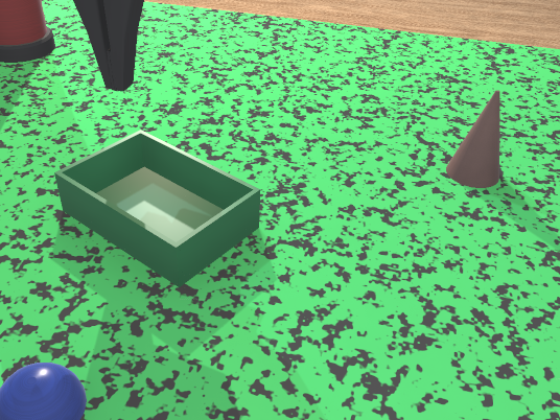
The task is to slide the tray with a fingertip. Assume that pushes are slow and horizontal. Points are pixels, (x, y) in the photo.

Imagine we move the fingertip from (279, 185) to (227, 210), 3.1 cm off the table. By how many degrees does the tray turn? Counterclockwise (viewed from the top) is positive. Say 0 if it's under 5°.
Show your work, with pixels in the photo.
In the photo, it goes mostly left.
The center of mass is at (158, 206). Projected to the push's height, it's at (156, 189).
The push's line passes below the center of mass.
Pushing left, below the center of mass, turns it clockwise.
Answer: -20
